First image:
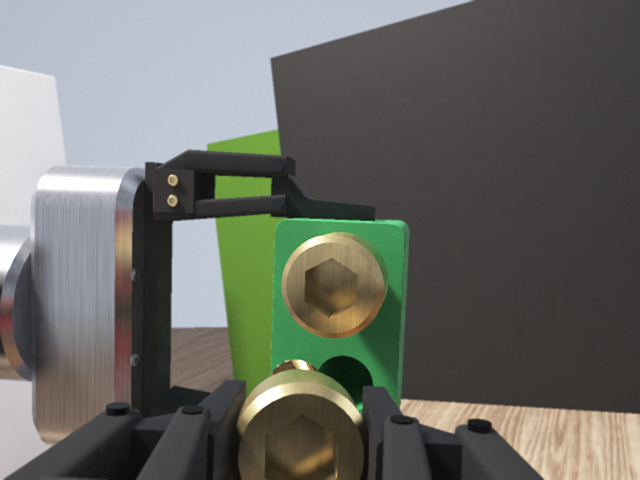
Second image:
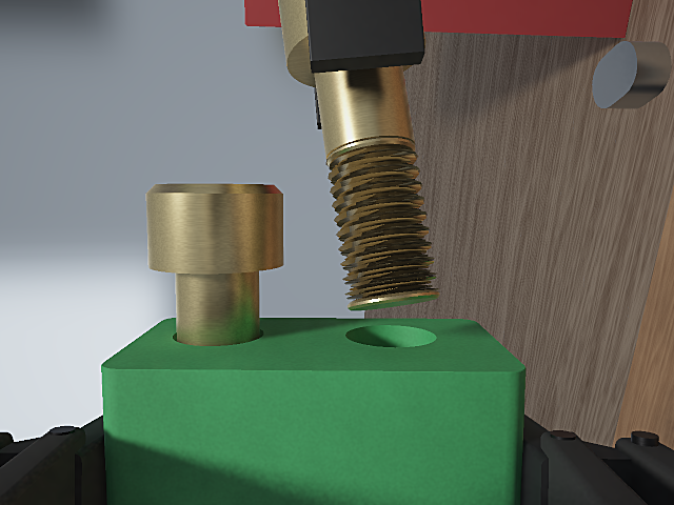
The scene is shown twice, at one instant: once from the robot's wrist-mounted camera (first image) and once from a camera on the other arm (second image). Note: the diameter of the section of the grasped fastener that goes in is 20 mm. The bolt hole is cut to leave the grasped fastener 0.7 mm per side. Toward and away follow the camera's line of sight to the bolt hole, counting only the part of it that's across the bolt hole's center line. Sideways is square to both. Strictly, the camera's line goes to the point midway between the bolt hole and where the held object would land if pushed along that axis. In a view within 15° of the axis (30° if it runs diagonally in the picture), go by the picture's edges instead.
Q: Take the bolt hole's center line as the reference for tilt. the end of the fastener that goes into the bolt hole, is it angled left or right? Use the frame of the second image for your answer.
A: right
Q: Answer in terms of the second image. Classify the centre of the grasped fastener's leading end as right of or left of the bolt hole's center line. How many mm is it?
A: 1 mm right
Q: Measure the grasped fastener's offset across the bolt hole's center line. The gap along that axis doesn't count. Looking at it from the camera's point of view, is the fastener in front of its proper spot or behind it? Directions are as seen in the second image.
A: front
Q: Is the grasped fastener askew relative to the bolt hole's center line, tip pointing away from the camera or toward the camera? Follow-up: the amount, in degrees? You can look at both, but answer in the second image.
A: 14° toward
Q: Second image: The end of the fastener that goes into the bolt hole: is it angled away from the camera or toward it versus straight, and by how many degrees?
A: Toward the camera, 14°
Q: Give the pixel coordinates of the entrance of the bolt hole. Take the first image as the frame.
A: (343, 384)
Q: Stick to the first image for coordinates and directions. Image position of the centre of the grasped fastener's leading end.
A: (295, 386)
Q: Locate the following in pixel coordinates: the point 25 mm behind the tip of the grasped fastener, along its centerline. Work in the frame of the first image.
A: (296, 403)
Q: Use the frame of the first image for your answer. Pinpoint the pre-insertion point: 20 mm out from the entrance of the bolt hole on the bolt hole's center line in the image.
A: (334, 404)
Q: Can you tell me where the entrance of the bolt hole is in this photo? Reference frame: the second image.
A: (390, 335)
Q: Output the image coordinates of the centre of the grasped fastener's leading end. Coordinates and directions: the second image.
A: (393, 304)
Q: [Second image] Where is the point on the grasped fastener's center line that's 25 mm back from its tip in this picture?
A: (376, 188)
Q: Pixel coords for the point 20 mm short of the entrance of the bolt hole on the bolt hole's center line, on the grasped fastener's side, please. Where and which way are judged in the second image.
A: (391, 251)
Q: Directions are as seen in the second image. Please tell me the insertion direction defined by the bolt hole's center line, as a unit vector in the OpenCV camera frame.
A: [0.00, 0.99, 0.11]
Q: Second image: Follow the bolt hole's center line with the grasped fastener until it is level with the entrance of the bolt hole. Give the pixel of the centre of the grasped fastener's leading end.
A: (392, 353)
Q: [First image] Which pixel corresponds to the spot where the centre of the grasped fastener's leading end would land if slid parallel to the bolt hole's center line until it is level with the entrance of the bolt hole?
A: (302, 377)
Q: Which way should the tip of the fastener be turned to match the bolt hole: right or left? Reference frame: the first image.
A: Right
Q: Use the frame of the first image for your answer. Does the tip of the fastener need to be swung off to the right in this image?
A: Yes.
